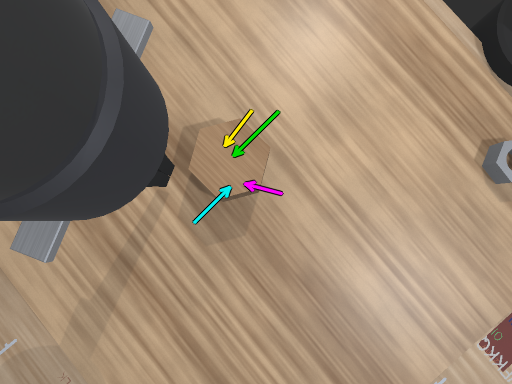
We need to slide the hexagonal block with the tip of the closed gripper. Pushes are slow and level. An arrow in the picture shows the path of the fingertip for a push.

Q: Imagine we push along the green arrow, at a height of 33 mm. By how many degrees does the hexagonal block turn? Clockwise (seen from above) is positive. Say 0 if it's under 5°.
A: 0
